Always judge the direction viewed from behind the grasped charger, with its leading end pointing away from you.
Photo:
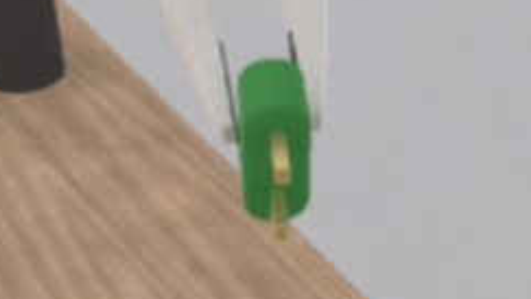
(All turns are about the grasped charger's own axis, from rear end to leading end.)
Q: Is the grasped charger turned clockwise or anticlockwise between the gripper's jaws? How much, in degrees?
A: Anticlockwise, 5 deg
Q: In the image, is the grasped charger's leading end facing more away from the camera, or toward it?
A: Toward
